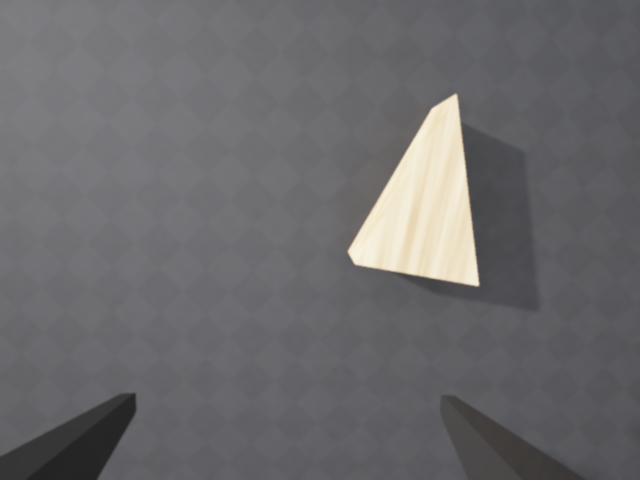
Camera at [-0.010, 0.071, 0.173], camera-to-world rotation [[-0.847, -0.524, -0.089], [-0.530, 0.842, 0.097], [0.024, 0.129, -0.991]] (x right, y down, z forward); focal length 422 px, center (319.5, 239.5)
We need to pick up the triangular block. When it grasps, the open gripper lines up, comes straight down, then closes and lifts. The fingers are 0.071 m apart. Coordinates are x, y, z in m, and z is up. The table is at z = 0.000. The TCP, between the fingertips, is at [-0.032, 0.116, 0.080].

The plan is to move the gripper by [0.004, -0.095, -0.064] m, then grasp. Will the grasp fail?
No.

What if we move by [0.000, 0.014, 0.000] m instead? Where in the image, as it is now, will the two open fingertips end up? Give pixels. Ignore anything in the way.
[106, 450] and [407, 451]
